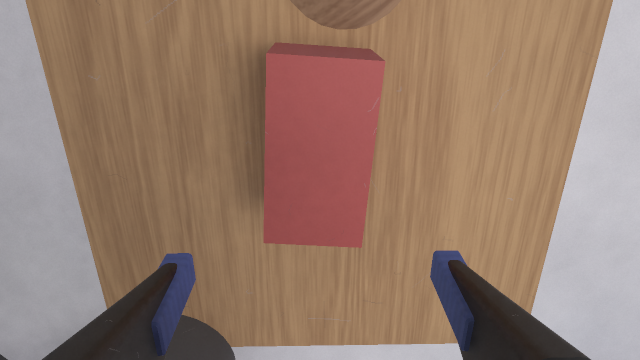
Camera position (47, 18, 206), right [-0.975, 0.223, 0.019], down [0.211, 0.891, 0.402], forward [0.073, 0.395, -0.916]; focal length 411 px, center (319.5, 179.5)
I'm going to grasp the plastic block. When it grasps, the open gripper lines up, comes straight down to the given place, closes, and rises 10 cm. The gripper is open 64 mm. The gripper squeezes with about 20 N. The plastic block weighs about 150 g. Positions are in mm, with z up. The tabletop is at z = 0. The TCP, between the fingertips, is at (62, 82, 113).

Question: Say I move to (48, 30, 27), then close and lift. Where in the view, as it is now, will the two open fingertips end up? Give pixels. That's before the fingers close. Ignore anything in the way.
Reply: (239, 31) and (394, 31)

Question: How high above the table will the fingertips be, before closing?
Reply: 27 mm

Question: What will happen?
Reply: A finger catches its edge, and pushes it aside.
